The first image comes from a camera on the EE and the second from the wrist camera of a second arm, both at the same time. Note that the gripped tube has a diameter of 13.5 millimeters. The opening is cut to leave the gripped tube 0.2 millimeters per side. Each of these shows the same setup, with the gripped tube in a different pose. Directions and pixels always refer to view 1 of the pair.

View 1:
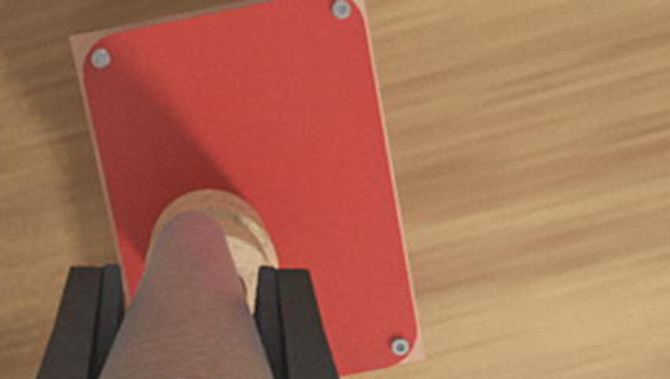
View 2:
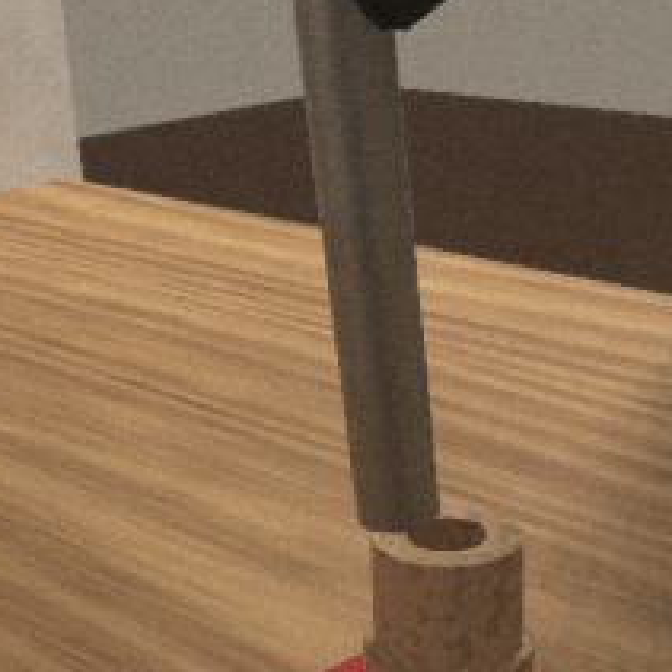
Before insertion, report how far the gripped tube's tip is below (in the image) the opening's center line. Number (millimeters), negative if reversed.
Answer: -12.0
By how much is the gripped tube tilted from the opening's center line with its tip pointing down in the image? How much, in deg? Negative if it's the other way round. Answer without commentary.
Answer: 5.0
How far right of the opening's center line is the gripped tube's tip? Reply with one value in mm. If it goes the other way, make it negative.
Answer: -4.3
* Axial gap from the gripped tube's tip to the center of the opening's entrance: 8.2 mm

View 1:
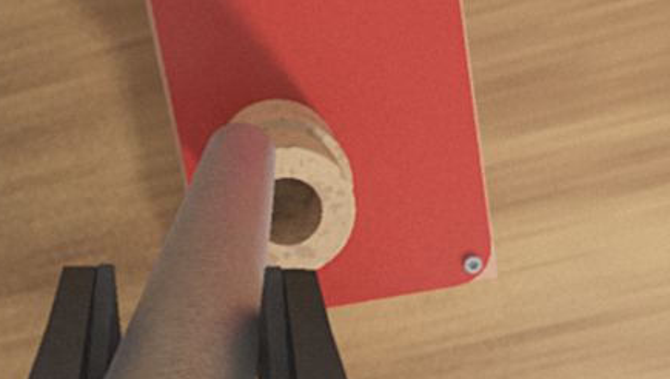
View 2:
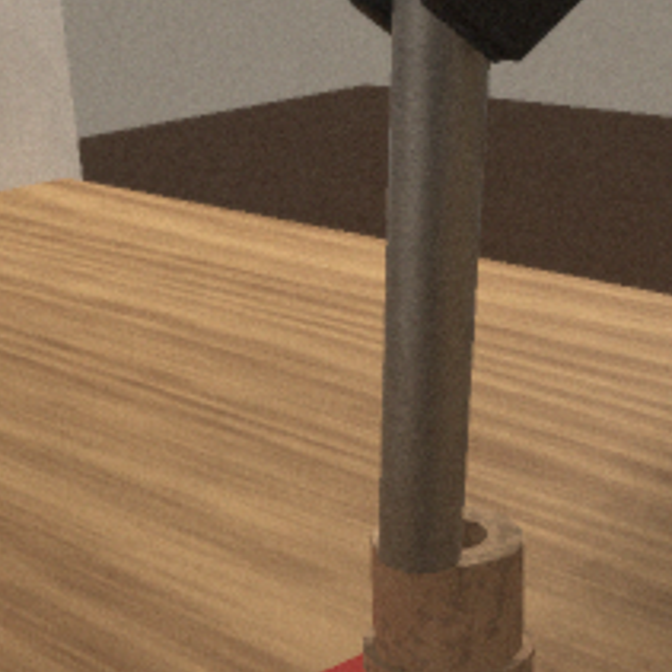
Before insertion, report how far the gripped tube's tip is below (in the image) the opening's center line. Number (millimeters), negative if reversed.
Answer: -11.2
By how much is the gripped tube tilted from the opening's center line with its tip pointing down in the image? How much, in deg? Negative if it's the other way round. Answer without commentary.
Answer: -1.8
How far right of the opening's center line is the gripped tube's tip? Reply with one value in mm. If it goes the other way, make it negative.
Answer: -9.2
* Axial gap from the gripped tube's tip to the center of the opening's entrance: 2.7 mm

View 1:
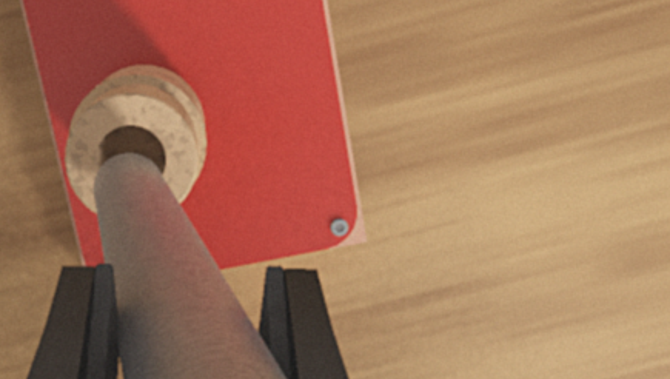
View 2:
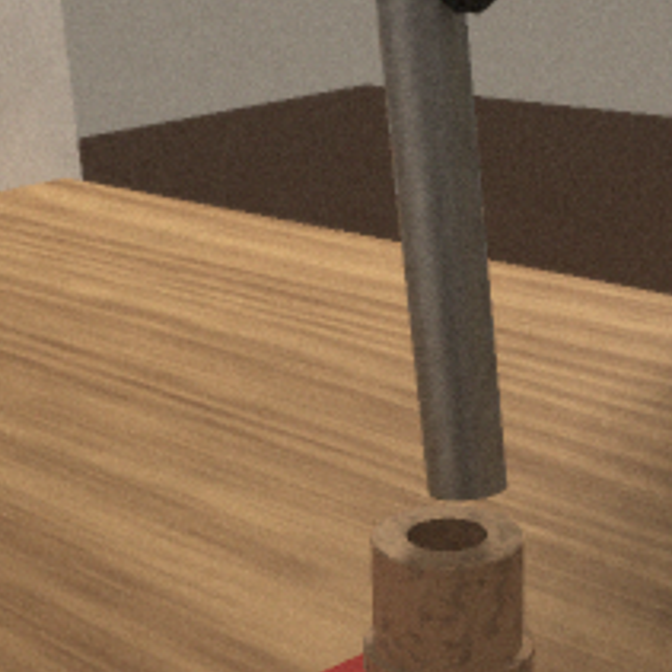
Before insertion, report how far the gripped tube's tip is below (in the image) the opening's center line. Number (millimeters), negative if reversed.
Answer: 4.3
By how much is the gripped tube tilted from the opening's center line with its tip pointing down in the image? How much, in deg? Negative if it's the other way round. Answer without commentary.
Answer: 0.9
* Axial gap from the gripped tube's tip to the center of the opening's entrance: 7.3 mm

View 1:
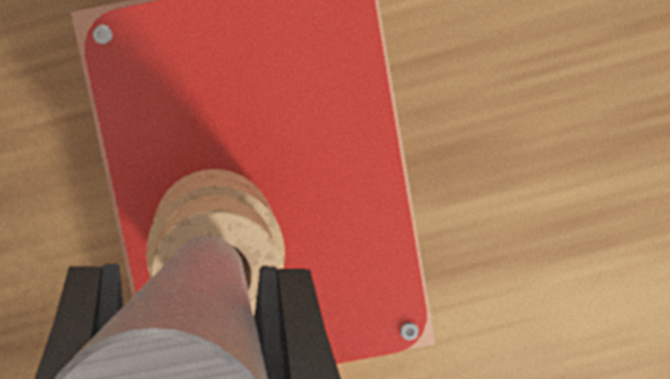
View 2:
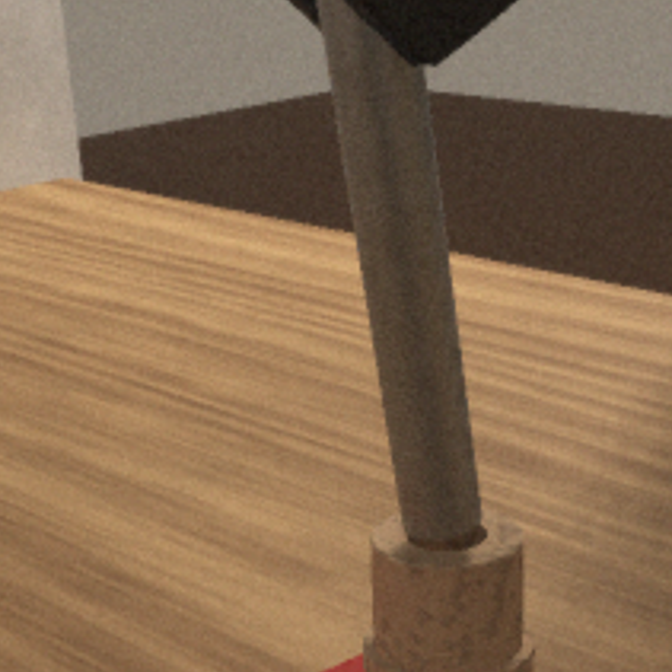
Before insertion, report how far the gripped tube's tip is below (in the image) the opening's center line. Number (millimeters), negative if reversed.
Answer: -2.1
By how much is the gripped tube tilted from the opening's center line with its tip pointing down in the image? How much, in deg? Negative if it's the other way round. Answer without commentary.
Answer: 8.8
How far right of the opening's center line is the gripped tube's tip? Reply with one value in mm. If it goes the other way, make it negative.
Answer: -1.9
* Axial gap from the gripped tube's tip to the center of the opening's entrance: 4.0 mm
